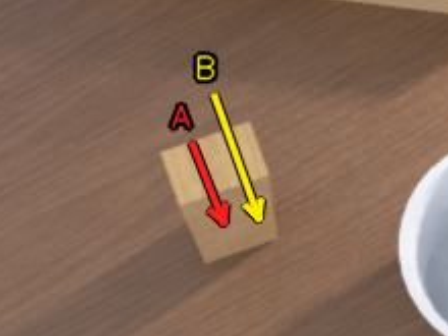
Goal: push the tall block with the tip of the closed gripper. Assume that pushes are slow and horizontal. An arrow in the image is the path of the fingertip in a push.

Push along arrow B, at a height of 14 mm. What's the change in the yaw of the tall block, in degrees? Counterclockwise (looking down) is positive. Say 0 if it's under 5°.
-45

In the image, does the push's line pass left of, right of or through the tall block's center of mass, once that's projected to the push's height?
Right of it

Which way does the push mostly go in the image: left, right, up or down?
down
